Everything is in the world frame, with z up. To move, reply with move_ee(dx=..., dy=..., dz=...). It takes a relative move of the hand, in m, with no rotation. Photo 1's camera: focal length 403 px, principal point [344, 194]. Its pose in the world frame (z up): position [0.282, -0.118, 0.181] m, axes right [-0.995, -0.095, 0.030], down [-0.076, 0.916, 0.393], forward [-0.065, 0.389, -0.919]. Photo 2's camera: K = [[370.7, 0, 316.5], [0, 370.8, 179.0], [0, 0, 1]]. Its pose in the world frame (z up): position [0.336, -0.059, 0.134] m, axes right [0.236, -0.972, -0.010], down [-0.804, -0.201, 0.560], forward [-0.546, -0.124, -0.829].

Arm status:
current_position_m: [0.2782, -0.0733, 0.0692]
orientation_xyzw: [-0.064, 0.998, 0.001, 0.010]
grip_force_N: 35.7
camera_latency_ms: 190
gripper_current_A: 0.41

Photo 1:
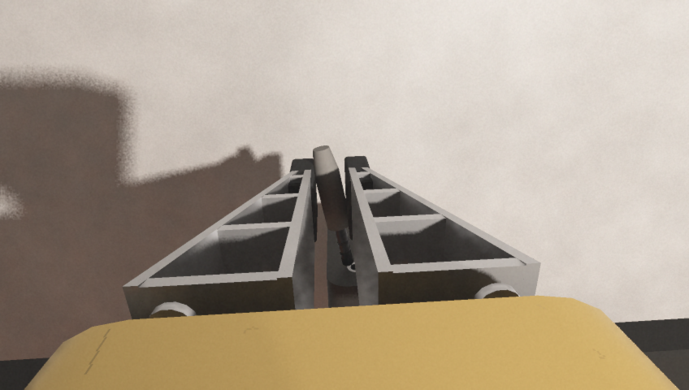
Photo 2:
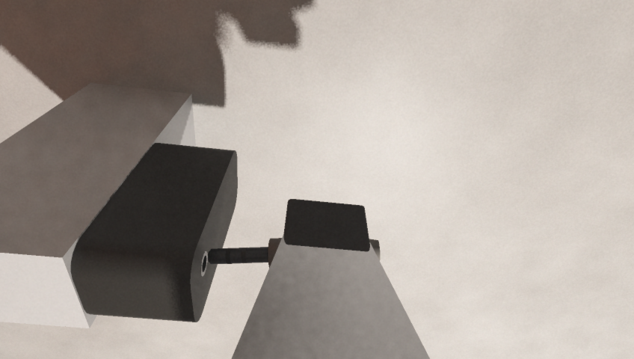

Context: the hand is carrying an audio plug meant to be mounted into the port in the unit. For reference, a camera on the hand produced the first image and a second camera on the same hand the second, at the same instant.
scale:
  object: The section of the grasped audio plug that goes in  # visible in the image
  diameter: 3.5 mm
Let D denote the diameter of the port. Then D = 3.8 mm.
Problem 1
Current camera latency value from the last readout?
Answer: 190 ms

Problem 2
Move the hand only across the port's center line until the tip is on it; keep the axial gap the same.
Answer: move_ee(dx=-0.0025, dy=-0.0003, dz=0.0000)
